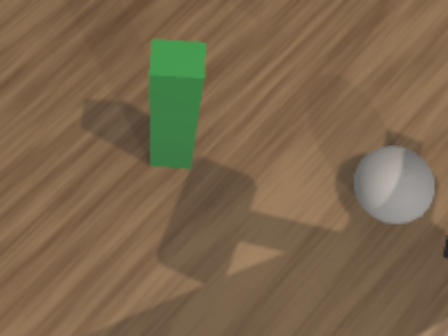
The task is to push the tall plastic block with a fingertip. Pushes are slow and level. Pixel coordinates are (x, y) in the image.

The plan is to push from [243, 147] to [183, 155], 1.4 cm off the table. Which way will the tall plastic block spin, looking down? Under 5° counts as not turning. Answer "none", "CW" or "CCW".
CW
